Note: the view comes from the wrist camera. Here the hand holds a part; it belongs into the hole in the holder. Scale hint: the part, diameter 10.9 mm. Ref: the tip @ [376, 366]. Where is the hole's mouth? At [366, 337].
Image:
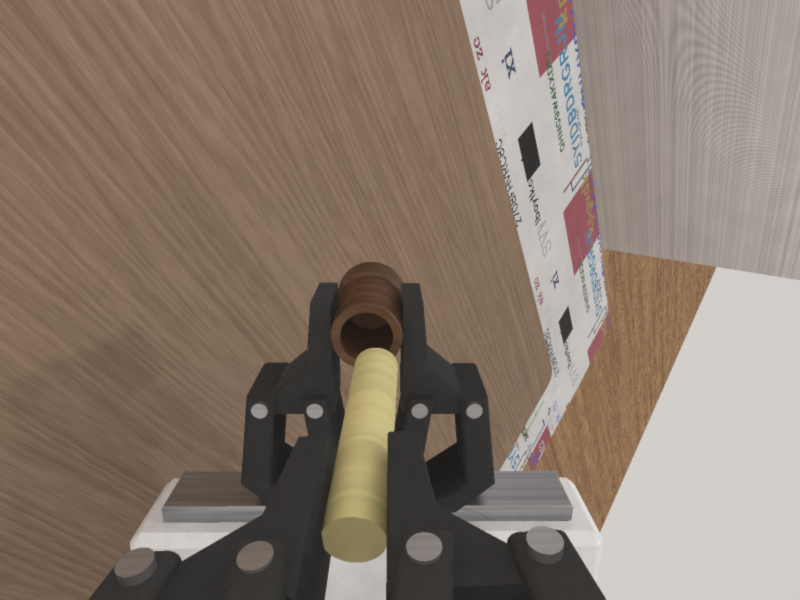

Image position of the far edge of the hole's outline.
[364, 361]
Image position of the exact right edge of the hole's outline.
[392, 339]
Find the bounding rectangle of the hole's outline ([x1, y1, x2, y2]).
[339, 312, 393, 361]
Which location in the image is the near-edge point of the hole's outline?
[368, 312]
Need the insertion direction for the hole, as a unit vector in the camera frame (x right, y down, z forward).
[-0.02, -0.33, 0.94]
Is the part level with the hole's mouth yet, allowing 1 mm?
no
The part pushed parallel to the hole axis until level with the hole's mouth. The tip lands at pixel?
[377, 355]
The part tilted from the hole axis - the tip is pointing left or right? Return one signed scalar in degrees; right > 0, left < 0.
2
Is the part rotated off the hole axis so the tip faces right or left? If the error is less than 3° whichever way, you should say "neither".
neither
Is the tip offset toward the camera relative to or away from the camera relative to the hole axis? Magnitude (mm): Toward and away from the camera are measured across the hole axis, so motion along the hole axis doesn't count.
away, 4.9 mm
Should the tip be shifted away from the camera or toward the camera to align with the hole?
toward
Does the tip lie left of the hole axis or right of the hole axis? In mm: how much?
right, 3.2 mm
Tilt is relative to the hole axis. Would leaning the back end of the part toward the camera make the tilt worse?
No
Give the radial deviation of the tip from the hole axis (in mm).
5.9 mm
